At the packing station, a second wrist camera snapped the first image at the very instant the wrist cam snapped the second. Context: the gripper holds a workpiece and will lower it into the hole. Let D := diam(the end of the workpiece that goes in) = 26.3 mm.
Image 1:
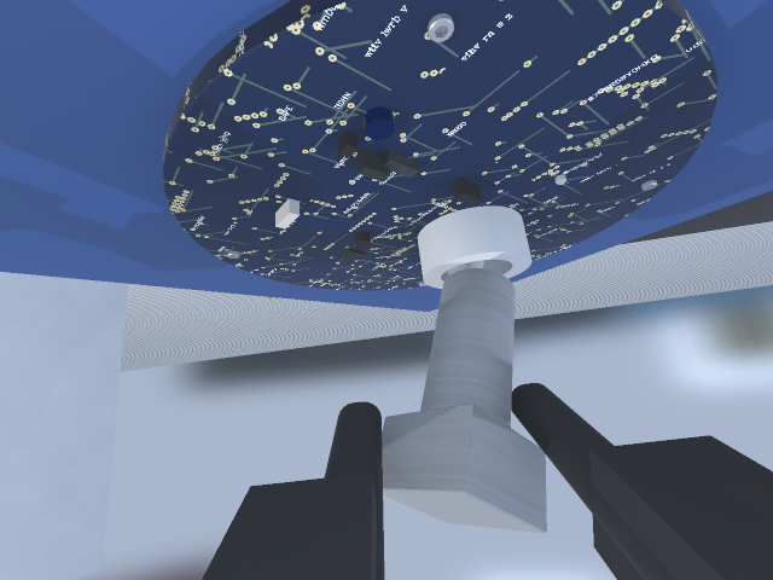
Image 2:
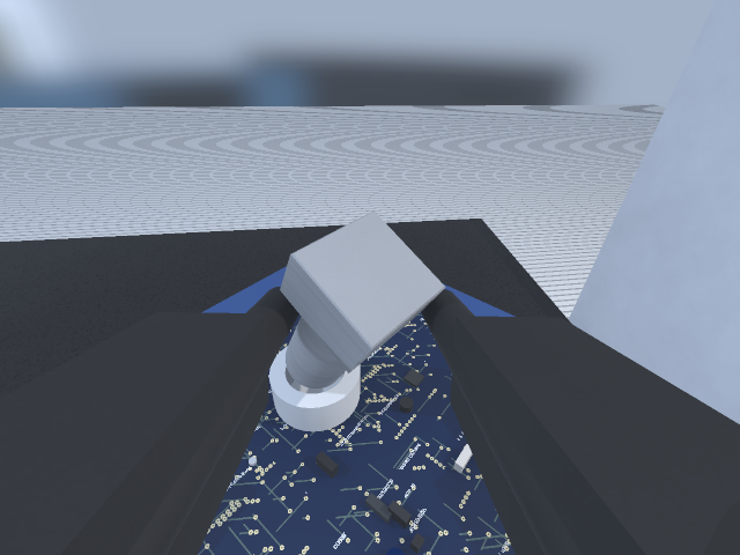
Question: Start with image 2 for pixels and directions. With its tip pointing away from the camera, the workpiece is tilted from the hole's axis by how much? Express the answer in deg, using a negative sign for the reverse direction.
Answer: 24

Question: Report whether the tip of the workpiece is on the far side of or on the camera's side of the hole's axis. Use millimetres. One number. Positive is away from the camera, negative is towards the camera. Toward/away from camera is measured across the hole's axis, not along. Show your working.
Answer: Image 2: tip at (315, 358), hole at (315, 368)
Image 1: tip at (478, 291), hole at (476, 272)
Let g be the gap along the axis, d the offset away from image 2's camera, and s the offset to the right in image 2
s ≈ 0.6 mm
In image 2 it looks 4.4 mm out along the axis: 0.65 g + 0.76 d = 4.4
In image 1 it looks 7.1 mm out along the axis: 0.95 g + 0.3 d - 0.02 s = 7.1
Solving: g = 7.8 mm, d = -0.8 mm
=> -0.8

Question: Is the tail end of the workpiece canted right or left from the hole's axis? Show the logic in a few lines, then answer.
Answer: Tip at (315, 358)
50 mm back along its center line: (349, 307)
If it were straight, that would be at (307, 262)
The difference has a component of 35.8 px right
At about 2.94 px/mm, that's 35.8 / 2.94 = 12.2 mm
Its tail end leans asin(12.2 / 50) = 14° that way, so its tip points left
=> right

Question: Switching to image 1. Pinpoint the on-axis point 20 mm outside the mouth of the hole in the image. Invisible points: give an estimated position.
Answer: (485, 324)

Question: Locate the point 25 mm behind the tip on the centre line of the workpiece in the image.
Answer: (471, 350)

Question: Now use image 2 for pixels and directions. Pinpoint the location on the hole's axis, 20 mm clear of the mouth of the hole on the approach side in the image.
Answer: (312, 337)

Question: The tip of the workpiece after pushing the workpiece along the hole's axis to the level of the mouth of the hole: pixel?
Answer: (316, 369)

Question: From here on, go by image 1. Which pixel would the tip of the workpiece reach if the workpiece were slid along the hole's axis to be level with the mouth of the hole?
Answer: (474, 272)
